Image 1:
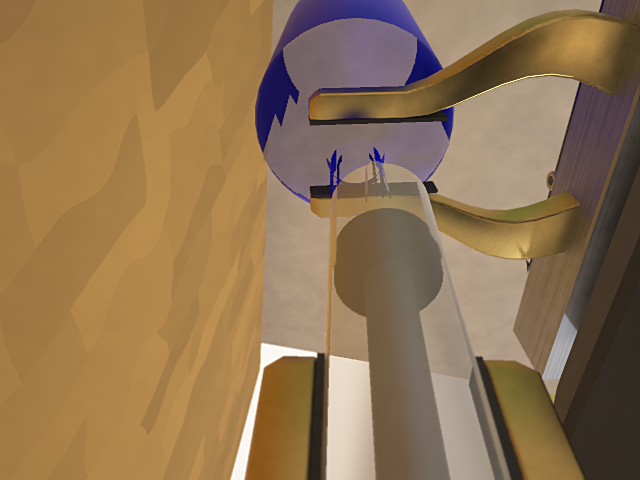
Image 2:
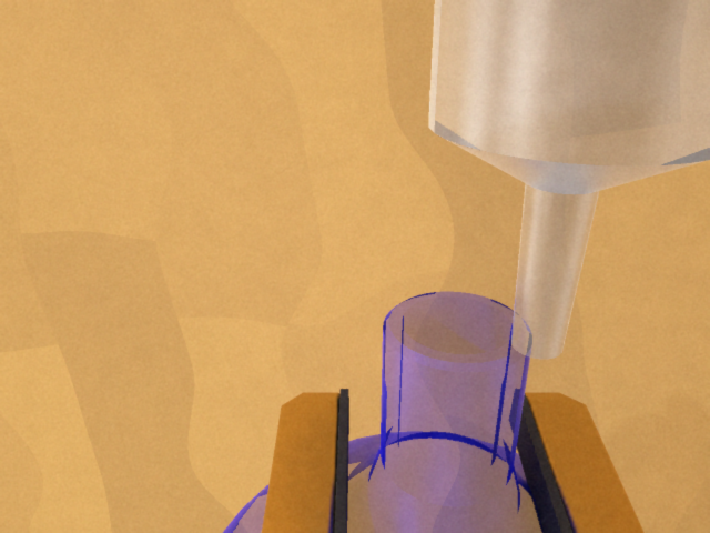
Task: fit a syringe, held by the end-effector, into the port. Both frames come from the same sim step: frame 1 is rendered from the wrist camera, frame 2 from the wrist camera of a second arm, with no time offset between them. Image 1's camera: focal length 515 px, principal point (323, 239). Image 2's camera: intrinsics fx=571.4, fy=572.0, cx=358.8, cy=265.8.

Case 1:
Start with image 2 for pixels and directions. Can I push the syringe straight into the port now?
Not yet. Move the syringe 5.1 mm left and 1.5 mm farther from the camera. Then guide it straight in.
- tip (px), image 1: (374, 168)
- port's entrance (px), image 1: (357, 191)
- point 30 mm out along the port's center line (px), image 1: (363, 302)
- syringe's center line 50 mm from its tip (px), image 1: (404, 411)
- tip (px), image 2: (536, 344)
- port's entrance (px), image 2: (456, 323)
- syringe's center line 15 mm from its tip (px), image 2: (576, 95)
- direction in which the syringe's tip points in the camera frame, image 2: [0.00, 0.90, 0.43]
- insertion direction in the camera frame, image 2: [0.00, 0.90, 0.43]
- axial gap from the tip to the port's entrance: 0.2 mm
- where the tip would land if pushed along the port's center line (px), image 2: (536, 346)
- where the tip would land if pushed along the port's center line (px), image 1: (374, 168)
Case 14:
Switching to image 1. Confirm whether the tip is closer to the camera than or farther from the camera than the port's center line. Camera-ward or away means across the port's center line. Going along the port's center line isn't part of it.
closer
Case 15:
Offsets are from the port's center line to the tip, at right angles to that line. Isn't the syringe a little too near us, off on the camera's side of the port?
Yes
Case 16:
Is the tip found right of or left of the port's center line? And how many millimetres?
right, 3.3 mm
